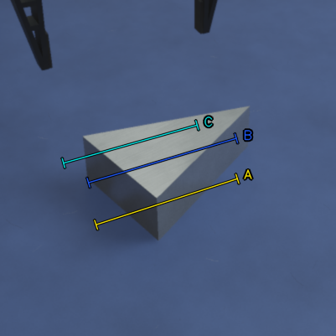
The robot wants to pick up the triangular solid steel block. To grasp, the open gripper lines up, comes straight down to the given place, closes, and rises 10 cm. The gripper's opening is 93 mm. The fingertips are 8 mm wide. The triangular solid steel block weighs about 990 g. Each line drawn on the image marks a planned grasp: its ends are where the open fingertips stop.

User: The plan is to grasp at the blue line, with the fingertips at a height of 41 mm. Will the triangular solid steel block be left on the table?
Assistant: Yes.
